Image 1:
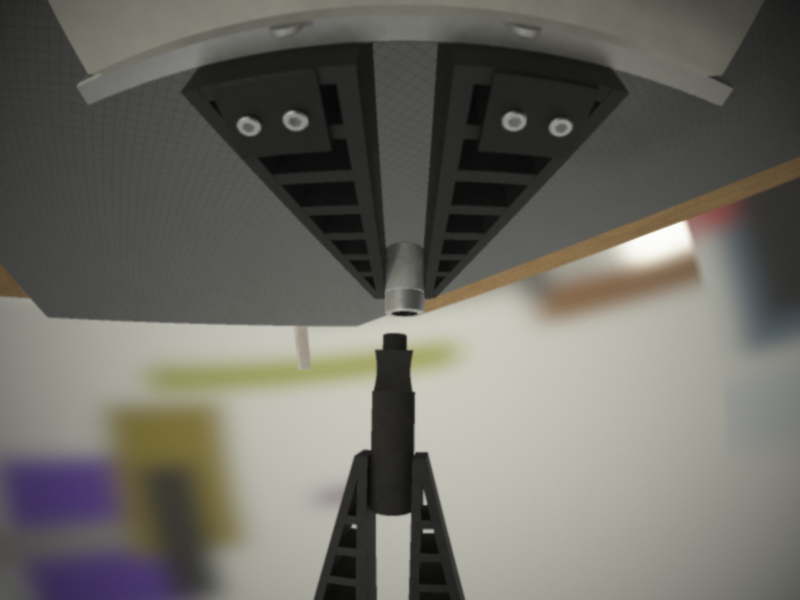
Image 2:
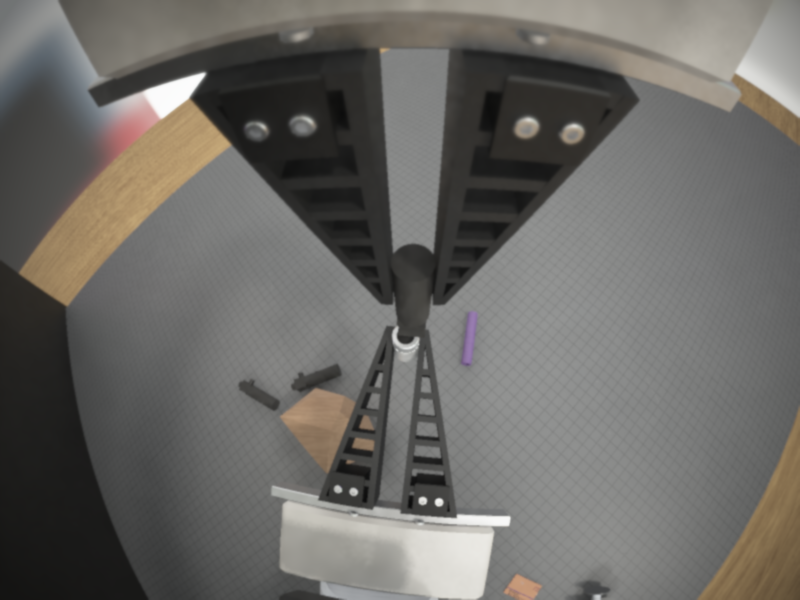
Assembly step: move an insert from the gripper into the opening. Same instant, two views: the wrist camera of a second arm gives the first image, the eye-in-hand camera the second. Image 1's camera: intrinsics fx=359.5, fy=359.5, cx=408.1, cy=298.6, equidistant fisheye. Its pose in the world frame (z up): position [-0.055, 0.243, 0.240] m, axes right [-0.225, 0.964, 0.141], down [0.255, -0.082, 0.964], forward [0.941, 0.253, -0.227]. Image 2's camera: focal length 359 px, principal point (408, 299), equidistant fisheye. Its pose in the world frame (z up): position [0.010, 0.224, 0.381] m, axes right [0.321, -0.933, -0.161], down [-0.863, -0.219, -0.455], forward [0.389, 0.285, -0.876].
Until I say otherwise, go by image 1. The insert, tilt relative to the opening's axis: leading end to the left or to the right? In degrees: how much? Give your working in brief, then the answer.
Leading end at (395, 334)
50 mm back along its center line: (392, 478)
If it were straight, that would be at (395, 477)
The difference has a component of 3.1 px to the left
At about 2.94 px/mm, that's 3.1 / 2.94 = 1.1 mm
Its tail end leans asin(1.1 / 50) = 1° that way, so its leading end points to the right
Final answer: right, 1 degree
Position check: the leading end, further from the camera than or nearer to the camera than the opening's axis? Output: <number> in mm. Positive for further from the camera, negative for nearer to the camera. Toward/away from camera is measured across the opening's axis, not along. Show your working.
Image 1: leading end at (395, 334), opening at (404, 313)
Image 2: leading end at (412, 326), opening at (405, 335)
Let g be the gap along the axis, d the offset away from image 1's camera, and s the offset to the right in image 1
s ≈ -3.3 mm
In image 1 it looks 7.4 mm out along the axis: 0.98 g + 0.19 d = 7.4
In image 2 it looks 4.0 mm out along the axis: 0.35 g + 0.92 d + 0.2 s = 4.0
Solving: g = 7.1 mm, d = 2.4 mm
Final answer: 2.4
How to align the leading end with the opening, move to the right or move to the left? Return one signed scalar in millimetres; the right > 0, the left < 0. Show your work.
Leading end at (395, 334), opening at (404, 313)
Gap along the axis ≈ 7.0 mm
Pushed straight in, it lands at (395, 315)
Its miss has a component of 9.5 px to the left
Scale that way ≈ 2.87 px/mm
Offset = 9.5 / 2.87 = 3.3 mm
Final answer: 3.3
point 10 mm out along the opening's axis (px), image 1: (404, 342)
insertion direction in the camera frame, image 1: [0.00, -0.97, 0.23]
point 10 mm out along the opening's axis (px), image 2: (404, 328)
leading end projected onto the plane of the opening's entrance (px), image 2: (412, 332)
